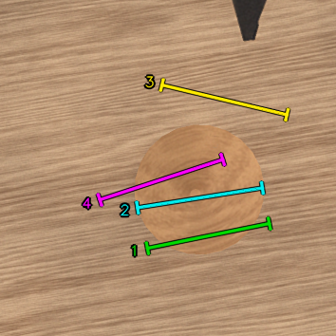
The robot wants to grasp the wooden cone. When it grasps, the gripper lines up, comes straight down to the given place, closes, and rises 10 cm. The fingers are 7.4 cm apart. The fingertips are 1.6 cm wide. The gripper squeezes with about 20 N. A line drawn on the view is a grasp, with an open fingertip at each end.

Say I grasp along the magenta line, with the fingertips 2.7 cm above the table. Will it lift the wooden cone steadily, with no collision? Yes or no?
No
